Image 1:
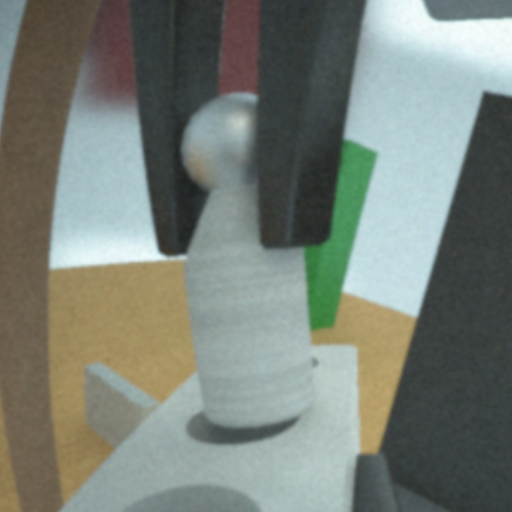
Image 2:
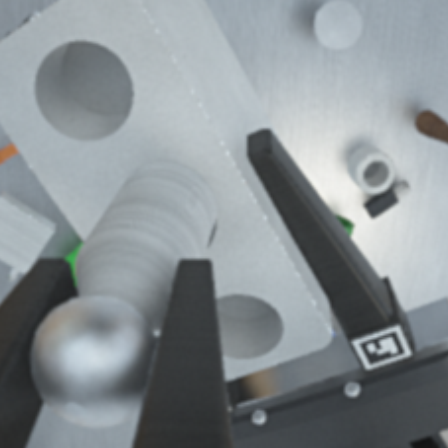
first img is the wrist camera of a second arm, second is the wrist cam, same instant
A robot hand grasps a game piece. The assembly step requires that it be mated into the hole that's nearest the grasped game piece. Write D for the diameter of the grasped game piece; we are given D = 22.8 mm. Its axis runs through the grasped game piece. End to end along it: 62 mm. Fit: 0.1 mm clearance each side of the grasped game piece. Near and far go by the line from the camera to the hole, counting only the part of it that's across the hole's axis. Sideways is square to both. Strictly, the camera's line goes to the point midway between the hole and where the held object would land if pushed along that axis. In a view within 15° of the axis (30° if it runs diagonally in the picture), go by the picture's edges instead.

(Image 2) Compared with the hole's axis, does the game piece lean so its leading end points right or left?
right
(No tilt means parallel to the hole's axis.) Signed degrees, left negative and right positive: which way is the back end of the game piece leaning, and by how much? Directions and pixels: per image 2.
-3°
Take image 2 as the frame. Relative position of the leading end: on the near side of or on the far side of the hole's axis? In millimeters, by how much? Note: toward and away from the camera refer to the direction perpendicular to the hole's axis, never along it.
near side, 4.8 mm
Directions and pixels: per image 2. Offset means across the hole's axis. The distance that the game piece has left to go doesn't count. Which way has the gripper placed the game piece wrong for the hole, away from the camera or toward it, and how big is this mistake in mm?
Toward the camera, 4.8 mm.
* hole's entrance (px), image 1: (242, 418)
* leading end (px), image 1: (260, 407)
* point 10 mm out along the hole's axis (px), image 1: (236, 370)
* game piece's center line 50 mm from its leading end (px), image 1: (236, 155)
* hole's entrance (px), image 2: (167, 222)
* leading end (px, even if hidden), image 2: (168, 205)
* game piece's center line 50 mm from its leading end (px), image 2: (99, 352)
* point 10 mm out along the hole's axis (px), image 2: (159, 245)
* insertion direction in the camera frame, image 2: [0.02, -0.54, 0.84]
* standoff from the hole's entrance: 0.7 mm
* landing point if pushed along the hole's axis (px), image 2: (168, 203)
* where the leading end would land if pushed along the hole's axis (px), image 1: (260, 410)
